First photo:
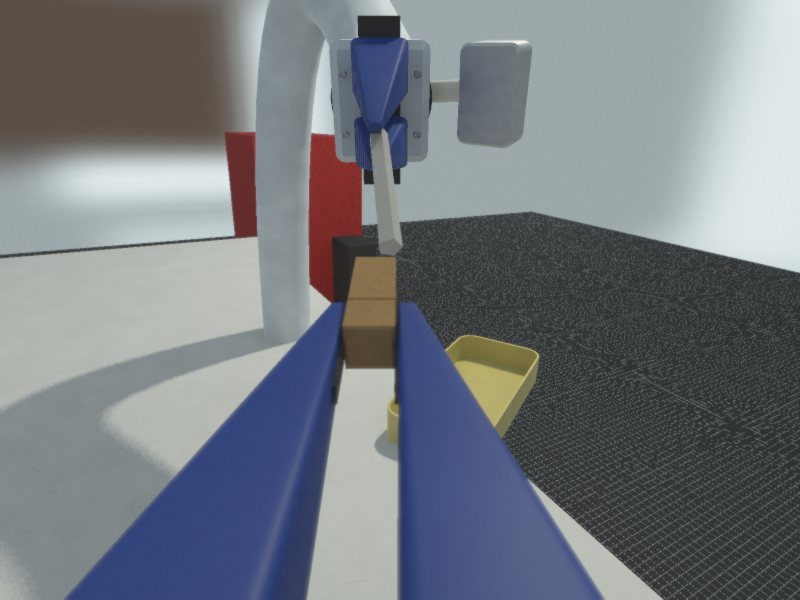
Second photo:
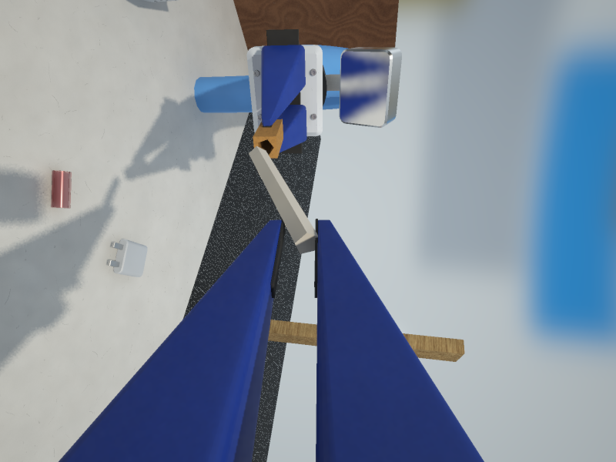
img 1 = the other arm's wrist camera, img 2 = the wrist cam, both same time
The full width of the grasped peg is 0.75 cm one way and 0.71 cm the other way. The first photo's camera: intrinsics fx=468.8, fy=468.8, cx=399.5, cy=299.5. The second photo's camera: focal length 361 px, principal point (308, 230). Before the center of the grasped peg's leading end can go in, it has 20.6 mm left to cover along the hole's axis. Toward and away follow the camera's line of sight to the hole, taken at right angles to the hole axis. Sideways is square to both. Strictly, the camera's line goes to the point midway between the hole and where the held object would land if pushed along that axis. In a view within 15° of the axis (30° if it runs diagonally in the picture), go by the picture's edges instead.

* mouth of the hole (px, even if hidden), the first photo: (376, 275)
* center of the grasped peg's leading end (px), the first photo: (390, 247)
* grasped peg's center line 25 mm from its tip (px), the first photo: (384, 197)
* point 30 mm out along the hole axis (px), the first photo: (380, 234)
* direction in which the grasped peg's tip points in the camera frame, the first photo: [0.09, 0.76, -0.64]
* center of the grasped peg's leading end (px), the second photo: (257, 154)
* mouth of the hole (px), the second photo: (265, 147)
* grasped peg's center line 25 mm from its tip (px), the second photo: (271, 180)
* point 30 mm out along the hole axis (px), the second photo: (256, 170)
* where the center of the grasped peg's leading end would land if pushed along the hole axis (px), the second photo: (263, 140)
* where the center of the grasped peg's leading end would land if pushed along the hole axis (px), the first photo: (388, 277)
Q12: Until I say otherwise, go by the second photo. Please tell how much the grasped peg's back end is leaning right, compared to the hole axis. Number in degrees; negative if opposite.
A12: +20.4
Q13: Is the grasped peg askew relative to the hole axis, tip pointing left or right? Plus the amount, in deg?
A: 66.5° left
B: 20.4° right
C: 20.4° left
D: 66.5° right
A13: C
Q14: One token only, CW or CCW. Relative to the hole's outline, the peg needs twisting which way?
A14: CW
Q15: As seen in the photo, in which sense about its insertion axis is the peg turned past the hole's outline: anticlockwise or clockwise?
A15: anticlockwise
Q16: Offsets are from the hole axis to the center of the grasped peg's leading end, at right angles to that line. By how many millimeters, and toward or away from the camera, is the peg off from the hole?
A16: 2.8 mm toward the camera.
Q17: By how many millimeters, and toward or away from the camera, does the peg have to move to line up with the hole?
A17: 2.8 mm away from the camera.
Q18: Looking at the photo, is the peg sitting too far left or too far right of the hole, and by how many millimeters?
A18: Too far left, 1.9 mm
